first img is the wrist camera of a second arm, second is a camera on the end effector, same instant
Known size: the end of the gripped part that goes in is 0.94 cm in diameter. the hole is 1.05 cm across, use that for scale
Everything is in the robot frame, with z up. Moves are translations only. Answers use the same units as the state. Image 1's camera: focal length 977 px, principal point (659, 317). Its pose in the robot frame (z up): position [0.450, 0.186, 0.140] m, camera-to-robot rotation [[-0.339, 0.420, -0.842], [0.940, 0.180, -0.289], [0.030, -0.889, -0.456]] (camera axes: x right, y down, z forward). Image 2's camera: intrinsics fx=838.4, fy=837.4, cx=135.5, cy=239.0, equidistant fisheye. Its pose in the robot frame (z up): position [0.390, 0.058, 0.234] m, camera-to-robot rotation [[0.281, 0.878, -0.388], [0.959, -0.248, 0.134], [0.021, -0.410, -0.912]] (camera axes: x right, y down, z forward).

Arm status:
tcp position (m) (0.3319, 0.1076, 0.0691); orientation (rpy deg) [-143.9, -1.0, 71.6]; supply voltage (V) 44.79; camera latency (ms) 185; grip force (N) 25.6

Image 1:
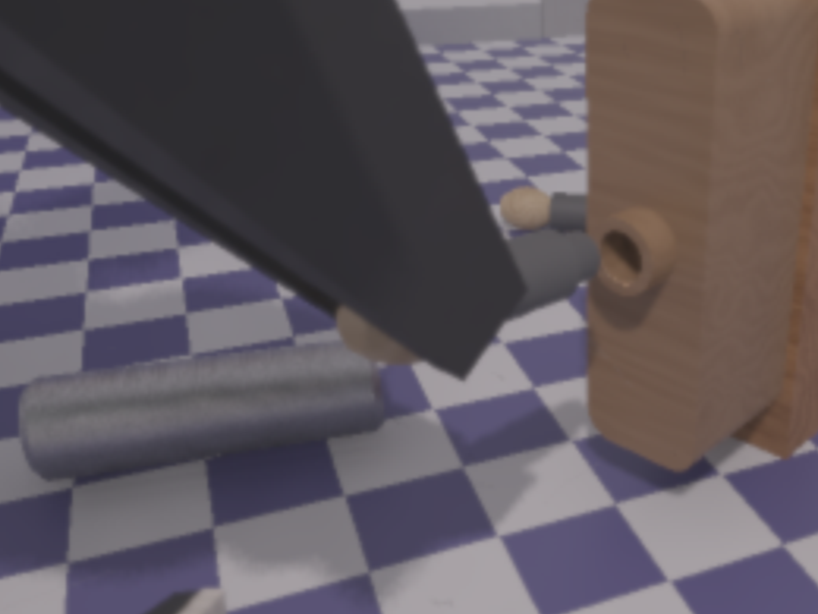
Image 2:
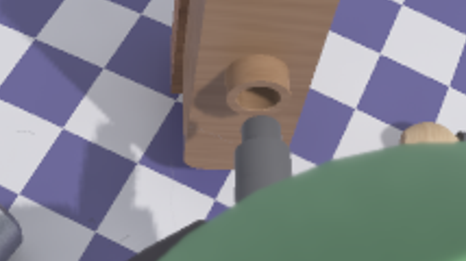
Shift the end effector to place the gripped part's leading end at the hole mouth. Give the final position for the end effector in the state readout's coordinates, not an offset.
(0.3222, 0.1112, 0.0656)
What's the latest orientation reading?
[-143.9, -1.0, 71.6]
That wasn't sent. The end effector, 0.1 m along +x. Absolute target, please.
(0.4319, 0.1076, 0.0691)
